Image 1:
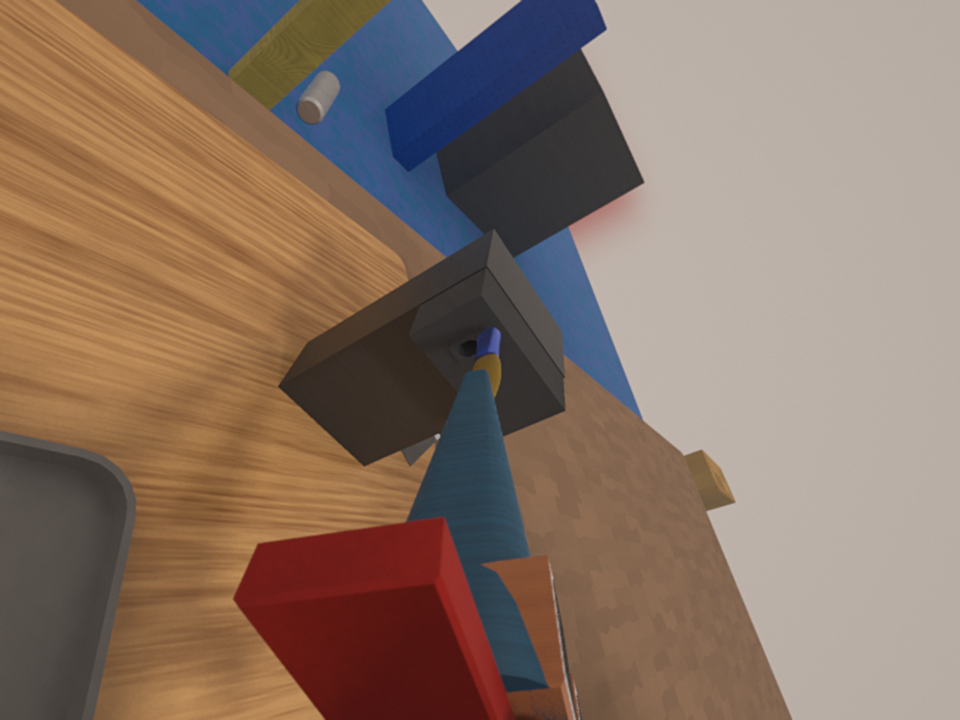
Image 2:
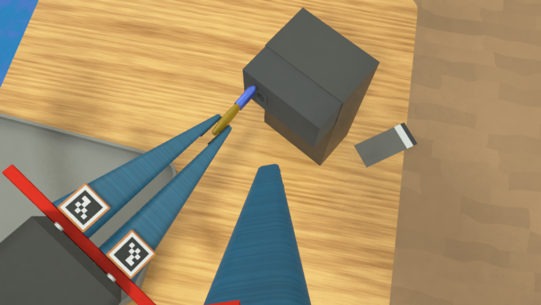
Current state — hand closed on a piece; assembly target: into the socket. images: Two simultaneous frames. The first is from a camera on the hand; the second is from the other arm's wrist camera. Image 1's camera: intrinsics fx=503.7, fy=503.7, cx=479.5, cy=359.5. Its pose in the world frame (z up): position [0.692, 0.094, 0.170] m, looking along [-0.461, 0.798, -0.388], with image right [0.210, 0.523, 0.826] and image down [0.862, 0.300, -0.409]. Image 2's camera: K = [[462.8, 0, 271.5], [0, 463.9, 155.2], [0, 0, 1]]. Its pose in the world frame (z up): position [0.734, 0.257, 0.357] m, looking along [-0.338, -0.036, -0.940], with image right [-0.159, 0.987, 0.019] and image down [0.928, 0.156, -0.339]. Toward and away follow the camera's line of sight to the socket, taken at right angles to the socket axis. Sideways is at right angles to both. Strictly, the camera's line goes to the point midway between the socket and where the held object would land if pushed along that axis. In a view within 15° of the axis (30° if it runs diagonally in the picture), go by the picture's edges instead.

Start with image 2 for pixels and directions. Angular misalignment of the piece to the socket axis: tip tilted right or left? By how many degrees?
left, 2 degrees
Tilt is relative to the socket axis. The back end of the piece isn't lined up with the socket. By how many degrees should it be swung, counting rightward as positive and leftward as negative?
-2°
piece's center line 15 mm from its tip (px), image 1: [486, 358]
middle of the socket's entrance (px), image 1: [468, 349]
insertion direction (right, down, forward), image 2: [0.65, -0.71, 0.27]
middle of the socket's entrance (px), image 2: [260, 97]
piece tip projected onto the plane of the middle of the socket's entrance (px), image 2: [256, 86]
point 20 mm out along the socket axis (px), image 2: [238, 119]
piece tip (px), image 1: [489, 332]
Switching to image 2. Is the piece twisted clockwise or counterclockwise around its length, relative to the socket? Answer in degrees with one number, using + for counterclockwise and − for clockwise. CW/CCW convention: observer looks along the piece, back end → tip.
-3
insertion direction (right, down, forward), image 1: [0.09, -0.58, 0.81]
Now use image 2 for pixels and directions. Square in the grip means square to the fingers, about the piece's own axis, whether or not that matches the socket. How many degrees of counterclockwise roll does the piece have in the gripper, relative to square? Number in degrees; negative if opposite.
19
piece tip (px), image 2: [254, 87]
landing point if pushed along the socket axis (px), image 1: [490, 329]
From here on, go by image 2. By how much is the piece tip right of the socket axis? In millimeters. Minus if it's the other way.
-6.6
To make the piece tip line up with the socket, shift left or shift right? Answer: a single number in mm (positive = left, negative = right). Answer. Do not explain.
-6.6
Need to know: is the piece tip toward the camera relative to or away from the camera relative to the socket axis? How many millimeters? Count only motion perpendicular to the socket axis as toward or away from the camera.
toward, 9.5 mm
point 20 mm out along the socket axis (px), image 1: [462, 383]
